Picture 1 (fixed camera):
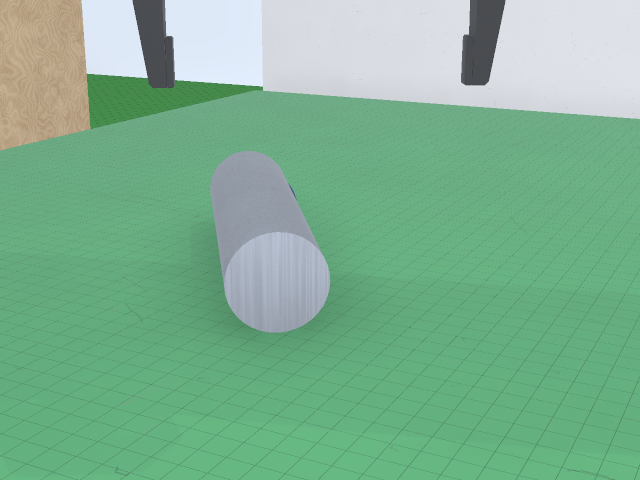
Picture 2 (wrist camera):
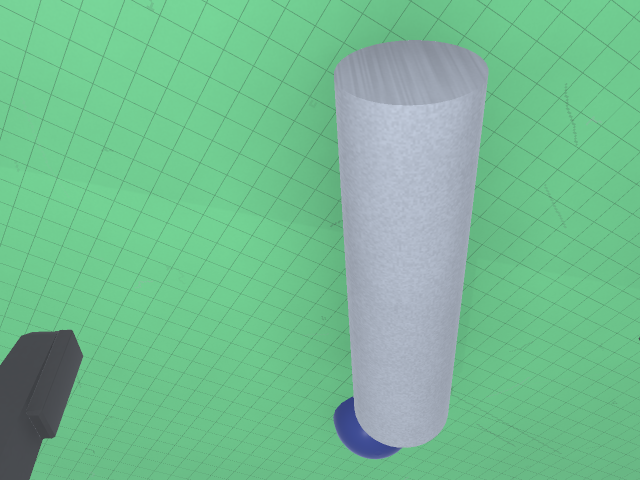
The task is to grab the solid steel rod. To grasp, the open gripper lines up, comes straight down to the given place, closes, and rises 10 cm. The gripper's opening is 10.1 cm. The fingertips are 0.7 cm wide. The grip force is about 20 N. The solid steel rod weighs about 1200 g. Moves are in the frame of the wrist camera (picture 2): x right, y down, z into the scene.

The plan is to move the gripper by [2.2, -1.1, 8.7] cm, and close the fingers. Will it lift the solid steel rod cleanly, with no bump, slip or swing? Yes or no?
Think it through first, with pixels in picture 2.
Open fingertips: [256, 259] and [562, 251]
Their height above the table: 1.1 cm
Way in: clear.
The fingers overlap it by 2.6 cm from their tips.
Width at the pads: 3.7 cm
Once gripped, the pads press on it head-on.
Weight: about 1200 g
Center of mass: [404, 277], 0.3 cm horizontally from the middle of where it's gripped
The pads can hold that.
Answer: Yes
